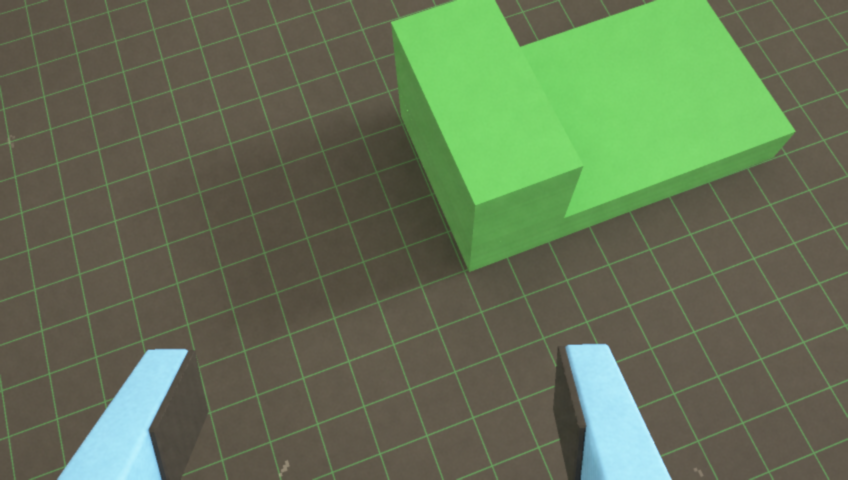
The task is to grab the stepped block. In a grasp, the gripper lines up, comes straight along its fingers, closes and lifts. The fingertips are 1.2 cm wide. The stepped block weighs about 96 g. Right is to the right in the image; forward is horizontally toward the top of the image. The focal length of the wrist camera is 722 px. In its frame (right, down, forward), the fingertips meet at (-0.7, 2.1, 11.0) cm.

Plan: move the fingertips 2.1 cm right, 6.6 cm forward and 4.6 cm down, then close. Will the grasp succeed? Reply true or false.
true
